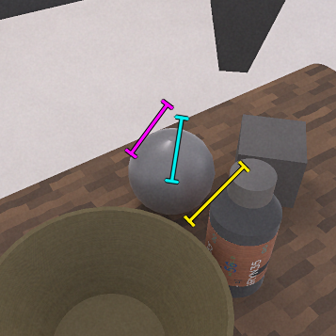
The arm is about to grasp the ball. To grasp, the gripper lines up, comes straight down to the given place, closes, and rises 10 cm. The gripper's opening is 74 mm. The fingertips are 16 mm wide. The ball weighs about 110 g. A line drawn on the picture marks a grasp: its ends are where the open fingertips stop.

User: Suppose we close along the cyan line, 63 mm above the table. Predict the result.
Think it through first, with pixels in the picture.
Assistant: Open fingertips: [171, 181] and [181, 117]
Way in: clear.
The fingers overlap it by 7 mm from their tips.
They meet a corner or a slope.
That's too steep for friction to hold.
Answer: It slips out of the fingers as they lift.
